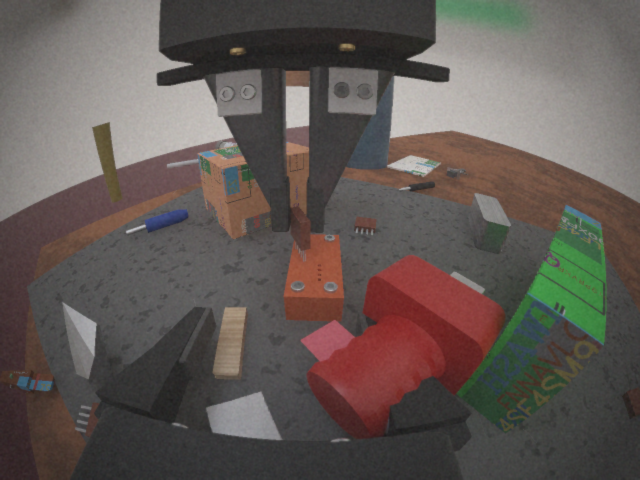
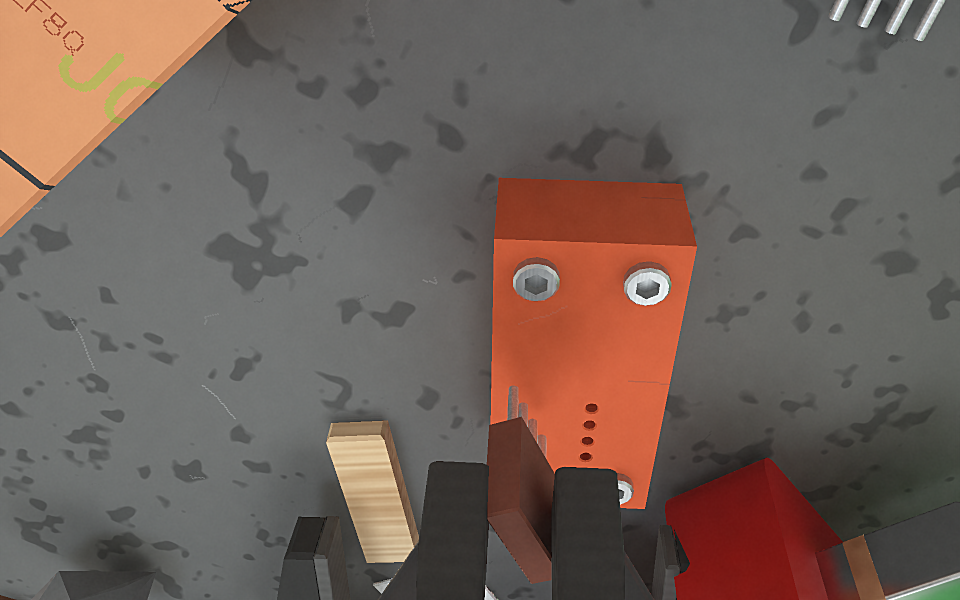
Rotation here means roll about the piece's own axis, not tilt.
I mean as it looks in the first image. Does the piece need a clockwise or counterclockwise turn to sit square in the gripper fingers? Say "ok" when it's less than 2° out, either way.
clockwise
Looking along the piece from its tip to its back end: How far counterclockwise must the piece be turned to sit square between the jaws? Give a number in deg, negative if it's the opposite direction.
24
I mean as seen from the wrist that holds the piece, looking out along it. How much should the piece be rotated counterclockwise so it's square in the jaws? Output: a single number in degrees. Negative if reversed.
-24
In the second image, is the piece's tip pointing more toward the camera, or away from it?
away
